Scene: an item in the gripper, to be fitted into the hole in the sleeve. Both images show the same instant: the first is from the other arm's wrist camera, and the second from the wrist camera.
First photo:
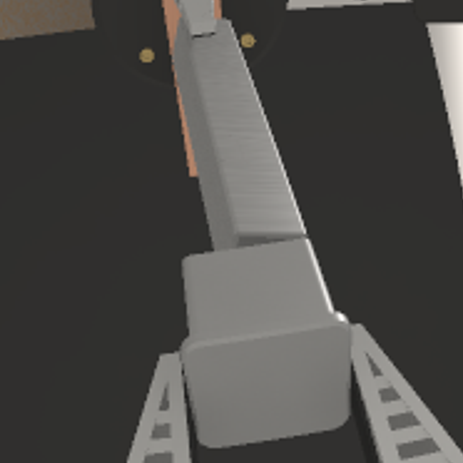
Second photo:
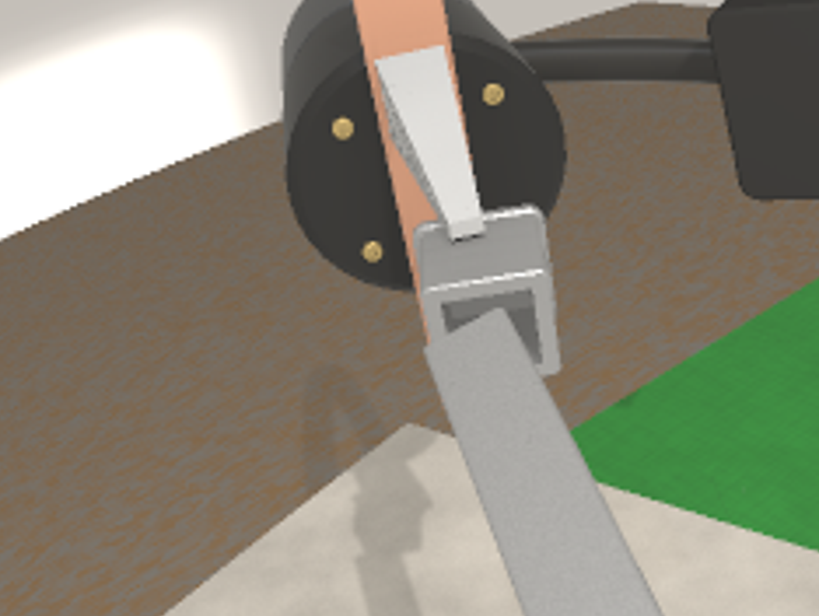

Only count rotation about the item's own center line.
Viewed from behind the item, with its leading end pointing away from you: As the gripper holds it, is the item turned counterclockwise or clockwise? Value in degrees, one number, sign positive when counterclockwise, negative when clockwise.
16
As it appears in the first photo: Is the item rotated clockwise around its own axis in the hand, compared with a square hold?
Yes
